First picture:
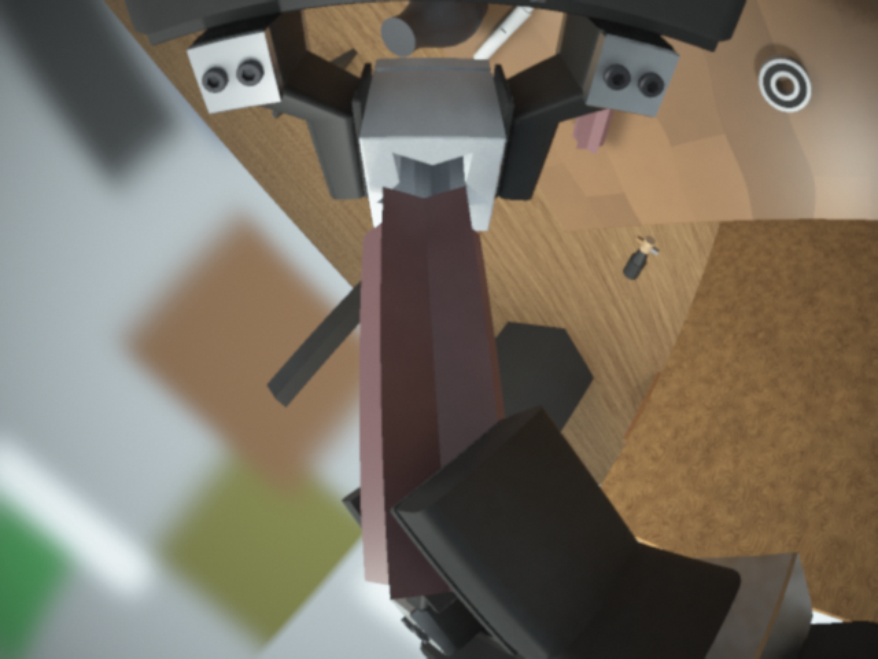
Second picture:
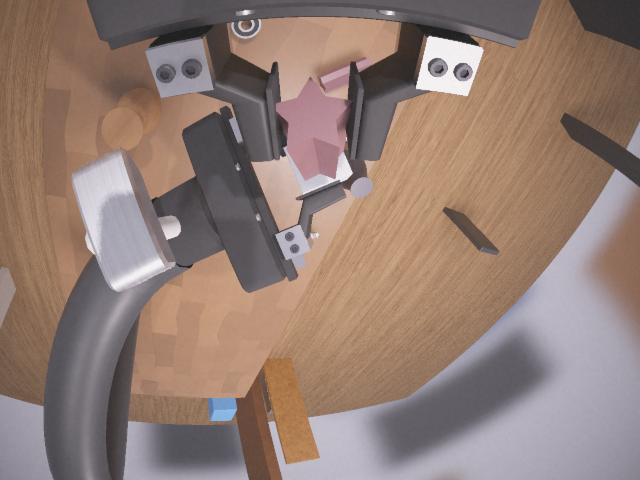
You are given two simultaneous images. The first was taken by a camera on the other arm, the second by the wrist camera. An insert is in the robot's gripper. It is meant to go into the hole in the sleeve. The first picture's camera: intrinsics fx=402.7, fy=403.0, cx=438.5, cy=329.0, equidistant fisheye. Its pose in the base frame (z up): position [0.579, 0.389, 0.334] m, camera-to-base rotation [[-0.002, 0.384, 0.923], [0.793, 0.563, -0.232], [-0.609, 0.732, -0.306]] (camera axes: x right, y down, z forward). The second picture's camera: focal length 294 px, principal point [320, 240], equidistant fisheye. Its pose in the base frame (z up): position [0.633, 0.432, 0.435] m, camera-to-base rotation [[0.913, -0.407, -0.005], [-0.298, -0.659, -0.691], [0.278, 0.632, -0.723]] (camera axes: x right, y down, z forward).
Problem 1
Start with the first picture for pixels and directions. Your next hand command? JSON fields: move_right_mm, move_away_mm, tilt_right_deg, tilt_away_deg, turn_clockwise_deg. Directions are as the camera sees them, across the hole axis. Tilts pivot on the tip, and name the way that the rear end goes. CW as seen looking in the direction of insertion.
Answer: {"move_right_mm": 2.1, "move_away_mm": -0.2, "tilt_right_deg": -3, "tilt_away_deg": 1, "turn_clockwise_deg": -2}
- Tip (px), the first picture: [422, 222]
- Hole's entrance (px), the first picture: [432, 189]
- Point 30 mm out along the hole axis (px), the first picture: [432, 301]
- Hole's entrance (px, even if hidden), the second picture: [317, 159]
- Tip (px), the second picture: [319, 160]
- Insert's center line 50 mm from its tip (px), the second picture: [315, 133]
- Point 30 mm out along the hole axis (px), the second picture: [317, 149]
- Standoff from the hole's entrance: 10 mm
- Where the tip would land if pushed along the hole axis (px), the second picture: [319, 162]
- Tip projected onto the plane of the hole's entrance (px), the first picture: [423, 190]
